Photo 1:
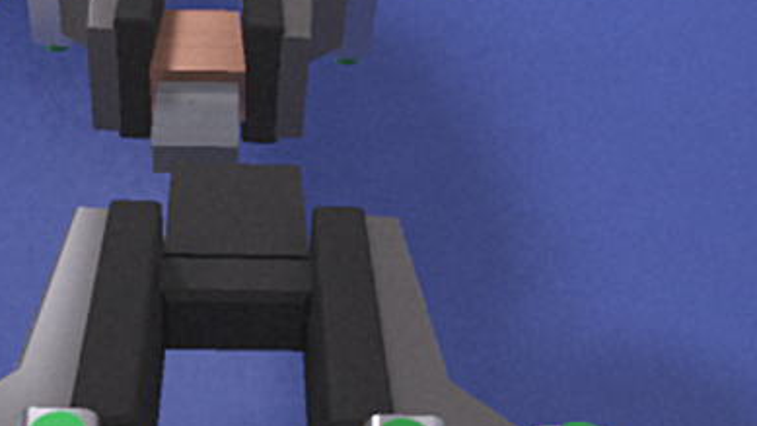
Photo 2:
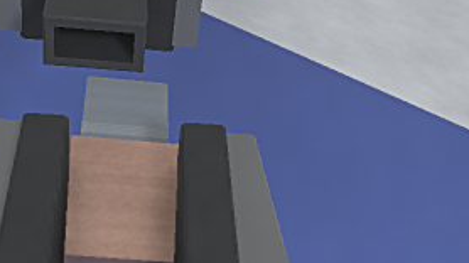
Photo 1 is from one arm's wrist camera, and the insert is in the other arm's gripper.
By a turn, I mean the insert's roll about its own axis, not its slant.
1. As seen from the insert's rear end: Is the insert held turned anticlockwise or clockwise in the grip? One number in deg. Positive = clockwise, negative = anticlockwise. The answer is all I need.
2
